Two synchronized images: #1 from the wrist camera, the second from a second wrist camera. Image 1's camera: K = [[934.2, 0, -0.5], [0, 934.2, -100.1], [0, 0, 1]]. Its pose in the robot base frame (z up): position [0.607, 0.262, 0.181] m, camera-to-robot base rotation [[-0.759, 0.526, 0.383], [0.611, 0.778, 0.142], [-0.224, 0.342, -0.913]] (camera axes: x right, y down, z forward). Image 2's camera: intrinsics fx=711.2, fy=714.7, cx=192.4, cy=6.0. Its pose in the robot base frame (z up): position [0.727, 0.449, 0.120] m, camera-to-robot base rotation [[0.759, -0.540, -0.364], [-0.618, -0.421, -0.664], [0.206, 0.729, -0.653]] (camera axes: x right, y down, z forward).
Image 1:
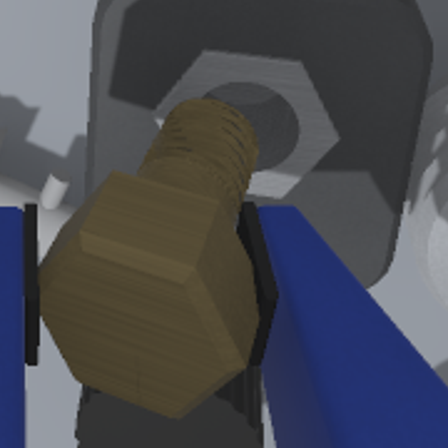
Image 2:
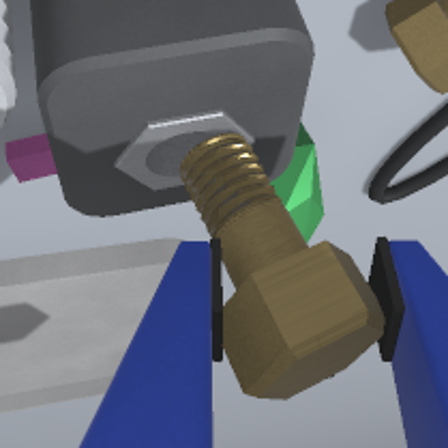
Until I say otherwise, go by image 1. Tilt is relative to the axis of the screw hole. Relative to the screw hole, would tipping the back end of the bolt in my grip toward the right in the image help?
Yes
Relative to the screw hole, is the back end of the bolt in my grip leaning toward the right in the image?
No
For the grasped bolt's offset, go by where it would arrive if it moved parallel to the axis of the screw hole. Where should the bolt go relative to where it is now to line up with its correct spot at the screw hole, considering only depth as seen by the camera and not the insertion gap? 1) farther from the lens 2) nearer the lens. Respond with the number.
2
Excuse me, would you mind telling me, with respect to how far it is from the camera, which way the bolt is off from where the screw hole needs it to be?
Too far from the camera
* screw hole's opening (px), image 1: [244, 128]
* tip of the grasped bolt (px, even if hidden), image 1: [211, 137]
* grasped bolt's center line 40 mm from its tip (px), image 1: [136, 312]
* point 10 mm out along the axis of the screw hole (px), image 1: [244, 164]
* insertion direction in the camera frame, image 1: [0.22, -0.34, 0.91]
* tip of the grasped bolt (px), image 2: [212, 155]
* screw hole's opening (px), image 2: [186, 155]
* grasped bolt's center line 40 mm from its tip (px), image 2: [311, 341]
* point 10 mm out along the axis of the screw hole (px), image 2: [196, 198]
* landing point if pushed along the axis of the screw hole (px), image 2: [210, 147]
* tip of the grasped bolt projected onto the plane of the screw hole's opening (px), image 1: [211, 130]
